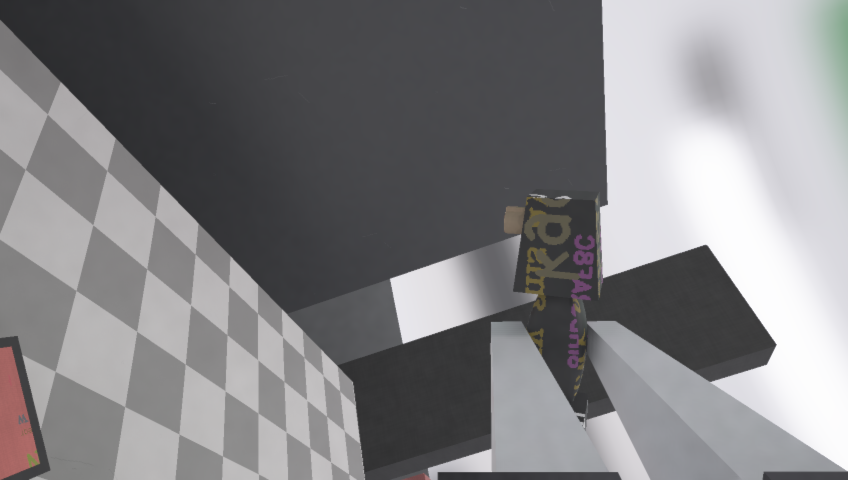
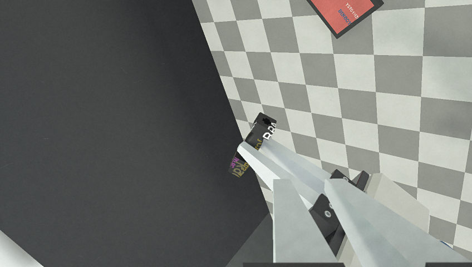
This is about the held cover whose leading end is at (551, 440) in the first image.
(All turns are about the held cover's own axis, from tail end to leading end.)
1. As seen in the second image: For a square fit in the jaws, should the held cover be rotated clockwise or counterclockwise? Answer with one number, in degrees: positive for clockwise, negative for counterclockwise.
20
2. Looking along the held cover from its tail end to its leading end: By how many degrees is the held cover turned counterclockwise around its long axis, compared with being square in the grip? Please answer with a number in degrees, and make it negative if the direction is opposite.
-20
